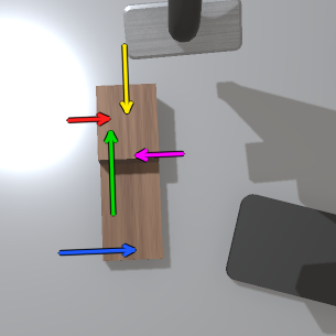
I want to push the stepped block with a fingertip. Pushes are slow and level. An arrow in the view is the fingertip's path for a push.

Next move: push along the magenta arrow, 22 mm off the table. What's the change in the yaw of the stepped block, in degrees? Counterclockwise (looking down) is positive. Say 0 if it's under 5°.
0
